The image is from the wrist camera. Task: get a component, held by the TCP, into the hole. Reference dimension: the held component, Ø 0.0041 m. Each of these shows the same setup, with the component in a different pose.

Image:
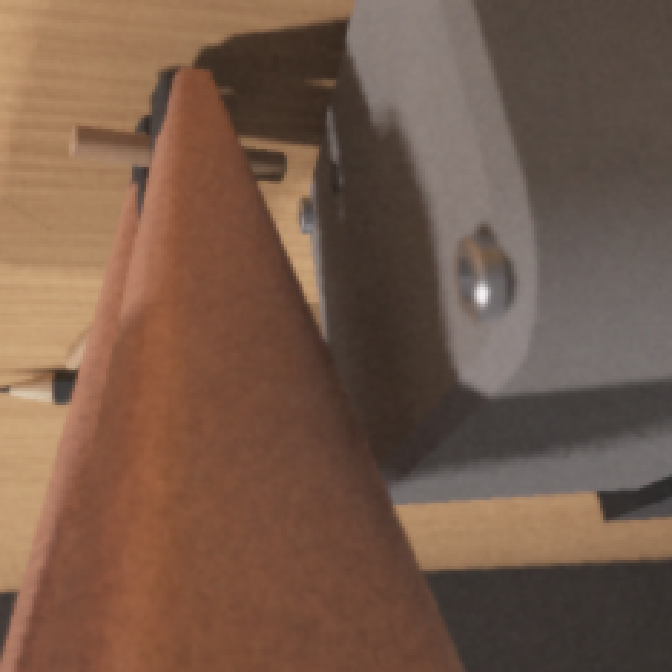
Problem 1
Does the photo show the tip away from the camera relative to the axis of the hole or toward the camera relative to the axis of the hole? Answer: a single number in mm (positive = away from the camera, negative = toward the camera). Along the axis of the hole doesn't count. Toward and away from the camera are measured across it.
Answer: 1

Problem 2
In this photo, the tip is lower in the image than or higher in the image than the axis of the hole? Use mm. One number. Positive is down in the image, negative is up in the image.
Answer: -2

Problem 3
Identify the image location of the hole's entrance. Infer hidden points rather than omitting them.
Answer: (334, 177)

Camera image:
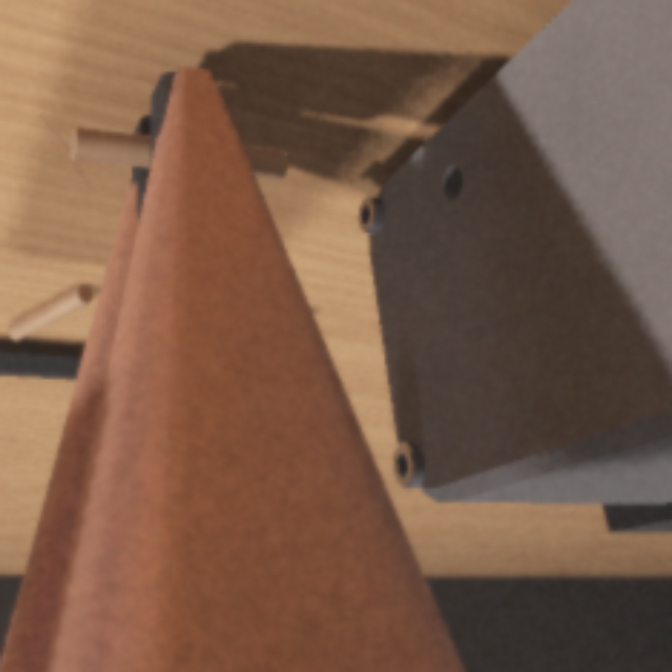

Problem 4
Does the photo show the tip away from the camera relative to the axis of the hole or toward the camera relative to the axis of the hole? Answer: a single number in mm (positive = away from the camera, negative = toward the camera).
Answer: 4

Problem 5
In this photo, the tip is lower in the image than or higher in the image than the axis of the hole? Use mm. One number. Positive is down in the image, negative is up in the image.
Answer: 0

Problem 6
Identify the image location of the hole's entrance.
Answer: (452, 182)

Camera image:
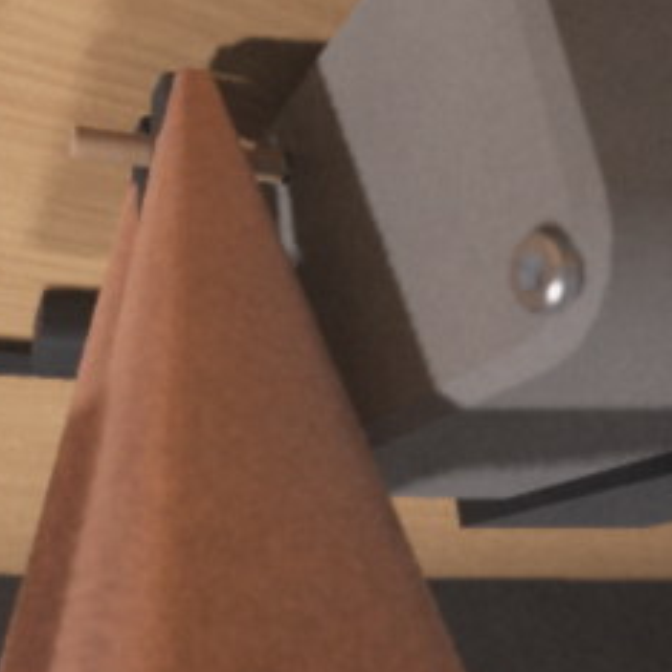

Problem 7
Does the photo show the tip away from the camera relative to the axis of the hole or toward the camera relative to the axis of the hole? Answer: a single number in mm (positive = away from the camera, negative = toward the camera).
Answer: 0

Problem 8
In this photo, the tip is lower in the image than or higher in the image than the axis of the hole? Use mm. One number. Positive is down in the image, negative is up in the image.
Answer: 0

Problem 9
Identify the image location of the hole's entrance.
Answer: (284, 167)

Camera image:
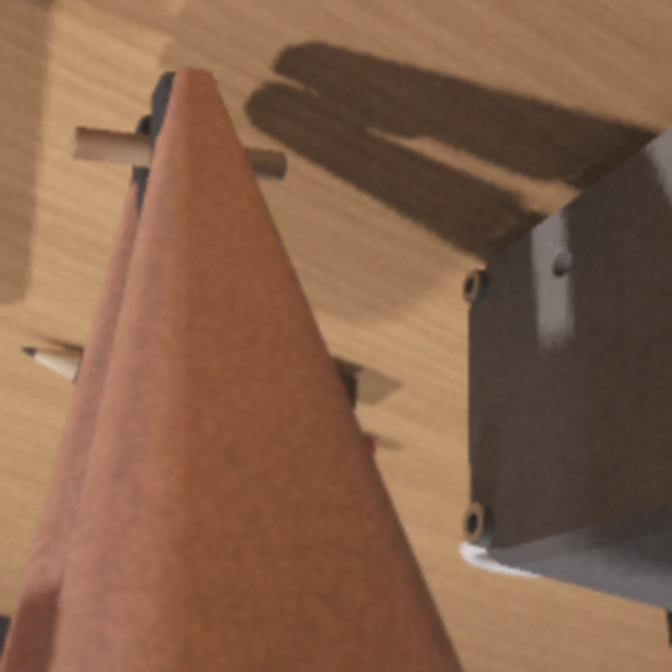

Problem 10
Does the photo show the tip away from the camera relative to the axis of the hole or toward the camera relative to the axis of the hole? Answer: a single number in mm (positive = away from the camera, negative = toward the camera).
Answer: -3

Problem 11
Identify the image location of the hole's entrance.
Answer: (560, 262)

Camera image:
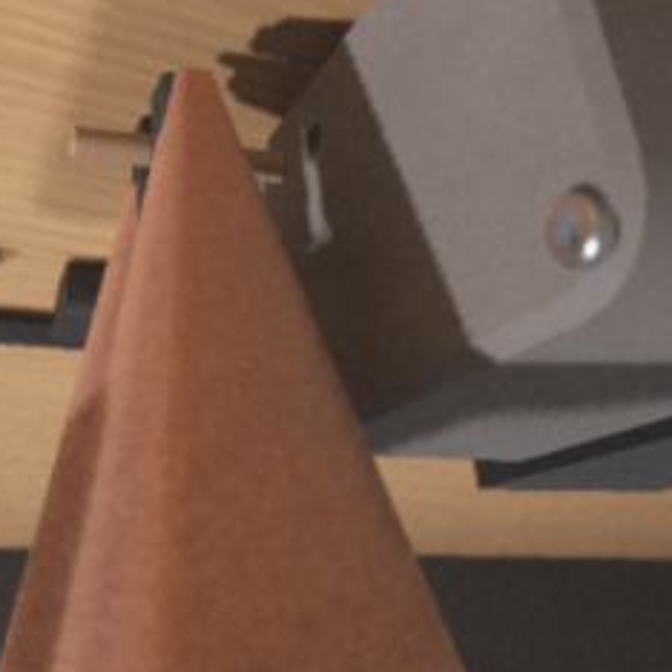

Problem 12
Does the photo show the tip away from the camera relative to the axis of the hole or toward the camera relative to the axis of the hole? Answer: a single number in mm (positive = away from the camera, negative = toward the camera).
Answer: -2

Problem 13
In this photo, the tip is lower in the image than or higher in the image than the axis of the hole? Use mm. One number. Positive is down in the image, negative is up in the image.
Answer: 4

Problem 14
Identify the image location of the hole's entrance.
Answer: (313, 139)

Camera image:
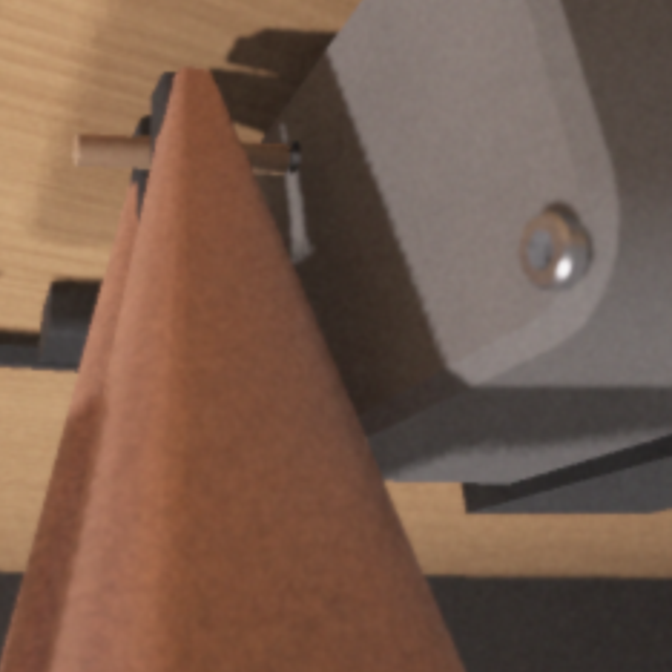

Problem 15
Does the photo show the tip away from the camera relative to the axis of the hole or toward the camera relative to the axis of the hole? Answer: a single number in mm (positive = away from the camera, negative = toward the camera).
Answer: -1

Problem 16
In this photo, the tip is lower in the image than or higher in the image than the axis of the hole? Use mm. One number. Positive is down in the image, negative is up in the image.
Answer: 0

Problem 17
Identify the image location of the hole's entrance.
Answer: (293, 157)

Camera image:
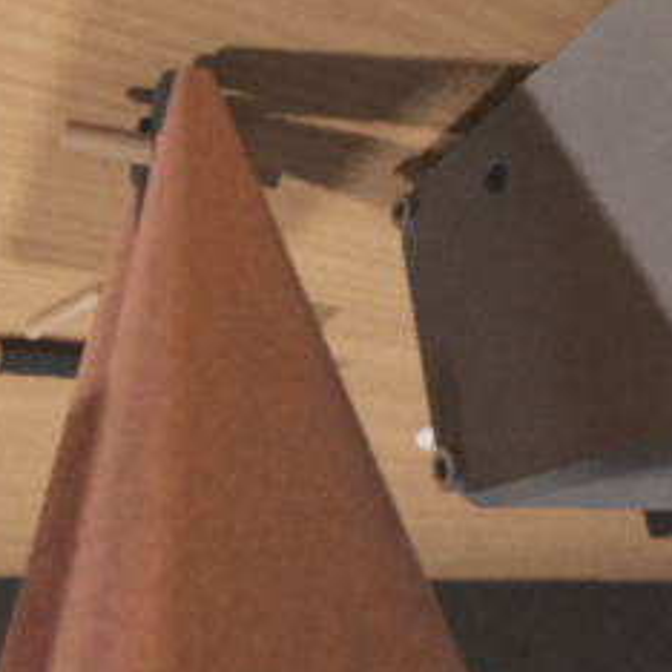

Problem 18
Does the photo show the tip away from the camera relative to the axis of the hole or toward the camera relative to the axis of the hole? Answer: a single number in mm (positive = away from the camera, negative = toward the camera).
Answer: 6

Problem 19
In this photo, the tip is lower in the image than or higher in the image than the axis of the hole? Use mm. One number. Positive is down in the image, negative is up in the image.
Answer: 3

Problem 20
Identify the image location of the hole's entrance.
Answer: (494, 177)
